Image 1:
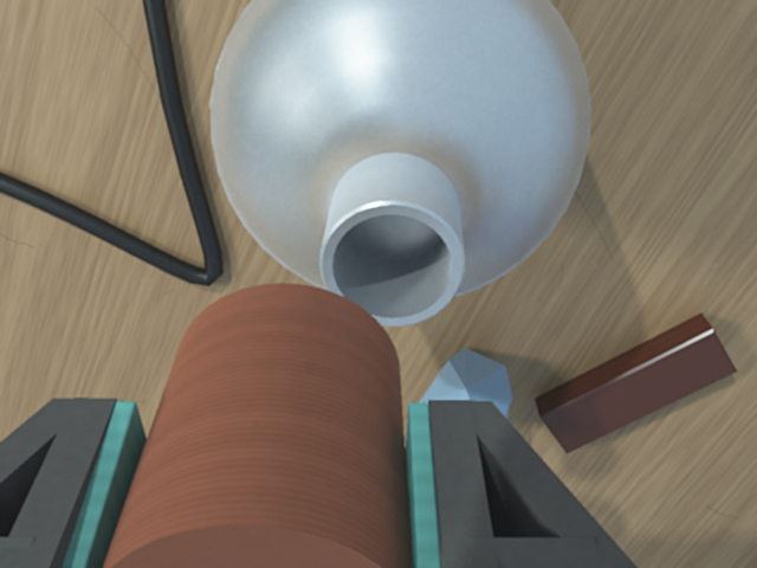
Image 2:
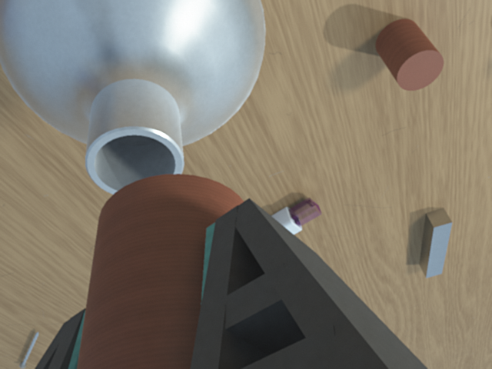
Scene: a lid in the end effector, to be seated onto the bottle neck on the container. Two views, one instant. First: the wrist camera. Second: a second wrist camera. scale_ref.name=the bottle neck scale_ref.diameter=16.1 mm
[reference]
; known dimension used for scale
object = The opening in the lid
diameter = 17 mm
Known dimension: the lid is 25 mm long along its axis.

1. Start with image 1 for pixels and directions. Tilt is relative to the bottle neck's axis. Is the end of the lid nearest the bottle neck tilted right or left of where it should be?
left
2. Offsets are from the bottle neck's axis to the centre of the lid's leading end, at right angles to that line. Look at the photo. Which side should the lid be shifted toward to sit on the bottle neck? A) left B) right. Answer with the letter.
B
